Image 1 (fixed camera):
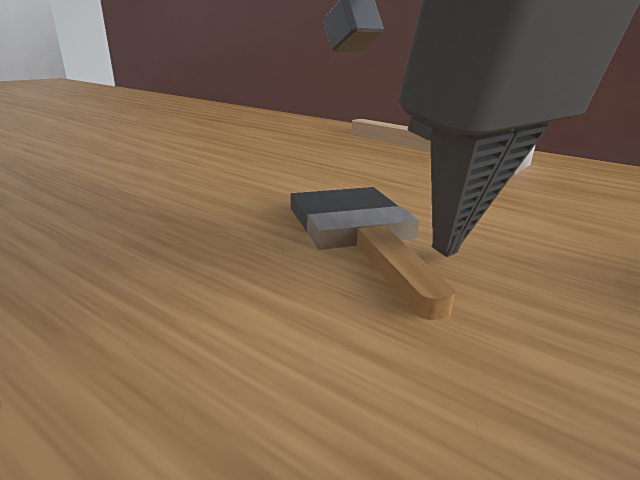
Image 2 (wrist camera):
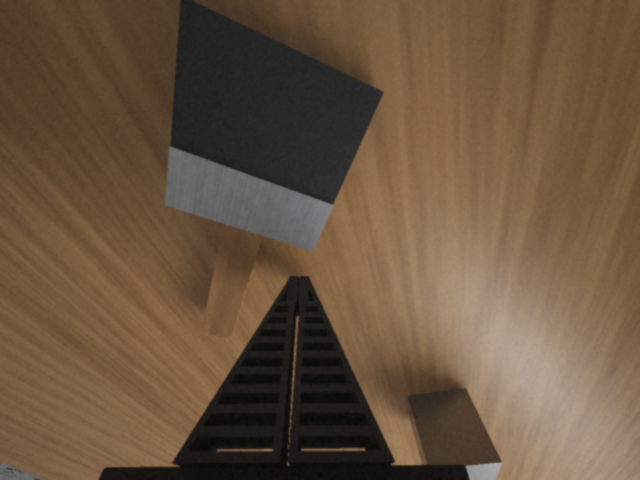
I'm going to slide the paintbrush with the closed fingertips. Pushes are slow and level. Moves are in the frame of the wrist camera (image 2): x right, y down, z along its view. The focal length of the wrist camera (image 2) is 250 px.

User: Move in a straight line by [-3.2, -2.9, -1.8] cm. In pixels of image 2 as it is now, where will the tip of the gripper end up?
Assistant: [230, 229]

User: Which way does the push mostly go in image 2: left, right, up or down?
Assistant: left

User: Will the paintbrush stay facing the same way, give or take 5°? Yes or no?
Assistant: No
